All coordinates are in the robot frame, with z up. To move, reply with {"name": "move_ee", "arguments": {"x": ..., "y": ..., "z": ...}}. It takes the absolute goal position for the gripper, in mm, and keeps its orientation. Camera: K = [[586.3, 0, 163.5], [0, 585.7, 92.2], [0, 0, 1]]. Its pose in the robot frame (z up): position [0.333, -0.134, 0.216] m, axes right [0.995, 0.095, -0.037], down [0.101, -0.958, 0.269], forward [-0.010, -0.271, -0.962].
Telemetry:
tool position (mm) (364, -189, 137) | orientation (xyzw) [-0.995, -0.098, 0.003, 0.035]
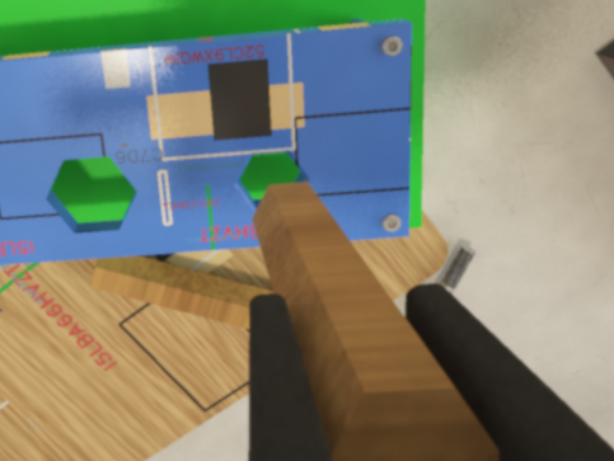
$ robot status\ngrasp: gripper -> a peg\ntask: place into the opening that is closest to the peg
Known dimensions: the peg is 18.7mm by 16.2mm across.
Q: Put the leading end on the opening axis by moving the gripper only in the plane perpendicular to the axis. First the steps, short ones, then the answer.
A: Now at (364, -189, 137)
Move by (-1, -2, 0)
x: 364 - 1 = 363
y: -189 - 2 = -191
z: 137 + 0 = 137
Answer: {"name": "move_ee", "arguments": {"x": 363, "y": -191, "z": 137}}

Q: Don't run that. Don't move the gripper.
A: {"name": "move_ee", "arguments": {"x": 364, "y": -189, "z": 137}}

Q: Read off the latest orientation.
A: [-0.995, -0.098, 0.003, 0.035]
